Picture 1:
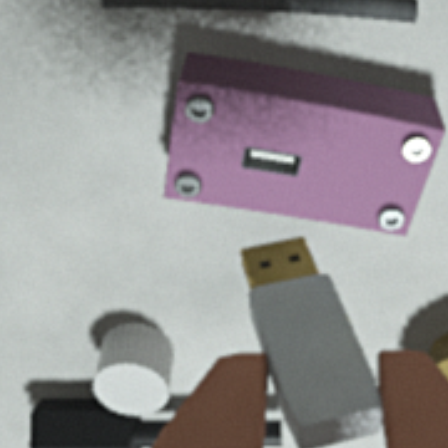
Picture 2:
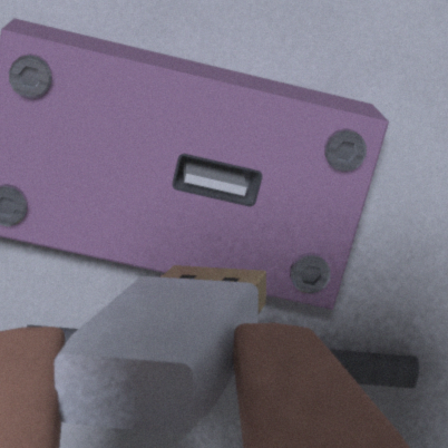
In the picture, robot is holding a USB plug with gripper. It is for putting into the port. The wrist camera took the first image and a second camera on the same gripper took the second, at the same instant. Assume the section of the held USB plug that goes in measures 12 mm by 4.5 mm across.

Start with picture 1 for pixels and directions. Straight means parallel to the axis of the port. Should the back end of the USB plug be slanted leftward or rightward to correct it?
It should be slanted leftward.
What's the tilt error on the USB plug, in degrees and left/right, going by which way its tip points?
15° left
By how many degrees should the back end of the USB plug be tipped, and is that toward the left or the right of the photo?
15°, toward the left.
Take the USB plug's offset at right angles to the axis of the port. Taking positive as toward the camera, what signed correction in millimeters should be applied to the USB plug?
-4.4 mm
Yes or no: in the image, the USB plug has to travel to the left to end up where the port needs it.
Yes
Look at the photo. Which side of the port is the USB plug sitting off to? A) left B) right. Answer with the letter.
B
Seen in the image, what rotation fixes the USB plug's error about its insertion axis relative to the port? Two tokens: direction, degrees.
clockwise 14
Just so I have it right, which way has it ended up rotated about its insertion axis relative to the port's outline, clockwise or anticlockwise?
Anticlockwise
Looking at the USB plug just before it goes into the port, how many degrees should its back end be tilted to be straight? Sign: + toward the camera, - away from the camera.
+3°
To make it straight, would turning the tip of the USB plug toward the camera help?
No
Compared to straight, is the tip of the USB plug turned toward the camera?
Yes
